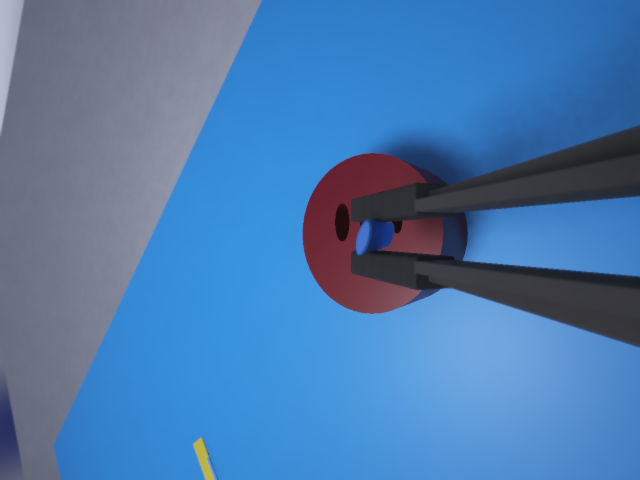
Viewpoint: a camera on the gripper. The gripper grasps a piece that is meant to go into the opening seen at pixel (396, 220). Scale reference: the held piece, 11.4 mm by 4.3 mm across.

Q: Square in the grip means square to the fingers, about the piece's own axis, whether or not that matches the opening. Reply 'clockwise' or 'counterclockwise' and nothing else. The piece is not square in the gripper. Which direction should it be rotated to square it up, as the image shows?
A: counterclockwise
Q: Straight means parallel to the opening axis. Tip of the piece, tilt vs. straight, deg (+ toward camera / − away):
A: -17.3°
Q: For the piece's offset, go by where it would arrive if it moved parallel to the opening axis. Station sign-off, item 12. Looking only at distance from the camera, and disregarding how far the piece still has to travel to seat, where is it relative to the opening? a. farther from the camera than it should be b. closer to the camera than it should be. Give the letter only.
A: b
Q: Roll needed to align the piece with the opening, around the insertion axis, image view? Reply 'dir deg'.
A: ccw 15.8
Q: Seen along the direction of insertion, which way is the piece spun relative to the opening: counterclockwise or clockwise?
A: It's spun clockwise.
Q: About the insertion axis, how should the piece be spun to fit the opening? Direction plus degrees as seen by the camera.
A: CCW 15.8°
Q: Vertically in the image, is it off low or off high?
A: Low
